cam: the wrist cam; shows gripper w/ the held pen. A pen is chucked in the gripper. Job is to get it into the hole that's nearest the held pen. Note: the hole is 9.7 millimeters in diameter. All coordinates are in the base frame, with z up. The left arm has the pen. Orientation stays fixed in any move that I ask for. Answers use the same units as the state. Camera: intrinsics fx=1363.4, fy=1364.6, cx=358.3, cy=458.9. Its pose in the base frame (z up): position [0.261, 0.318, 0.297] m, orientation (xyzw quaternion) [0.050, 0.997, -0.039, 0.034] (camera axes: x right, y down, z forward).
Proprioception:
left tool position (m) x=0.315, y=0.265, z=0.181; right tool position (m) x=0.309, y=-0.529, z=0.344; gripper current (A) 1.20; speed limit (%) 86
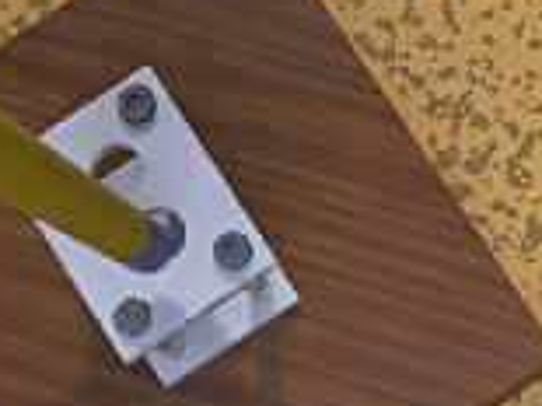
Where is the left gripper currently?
x=0.315, y=0.265, z=0.181
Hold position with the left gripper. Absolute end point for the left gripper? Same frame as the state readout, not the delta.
x=0.315, y=0.265, z=0.181
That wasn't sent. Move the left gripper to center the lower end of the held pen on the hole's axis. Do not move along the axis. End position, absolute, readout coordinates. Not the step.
x=0.315, y=0.261, z=0.181
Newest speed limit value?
86%
